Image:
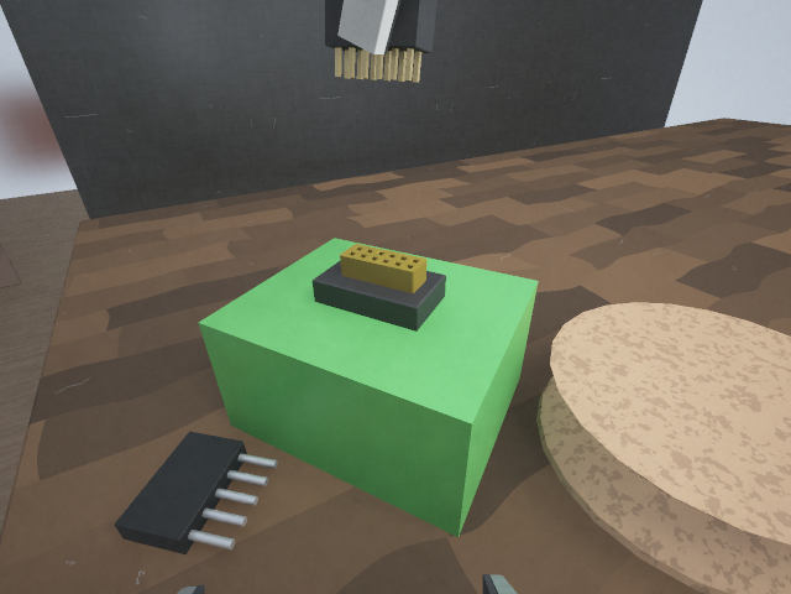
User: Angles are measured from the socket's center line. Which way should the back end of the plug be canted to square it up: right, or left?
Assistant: It should be canted left.
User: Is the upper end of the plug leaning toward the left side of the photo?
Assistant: No
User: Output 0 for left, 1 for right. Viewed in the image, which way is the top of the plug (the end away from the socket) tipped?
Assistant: 1
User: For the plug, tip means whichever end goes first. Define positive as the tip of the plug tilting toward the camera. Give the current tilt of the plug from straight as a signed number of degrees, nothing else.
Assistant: 7
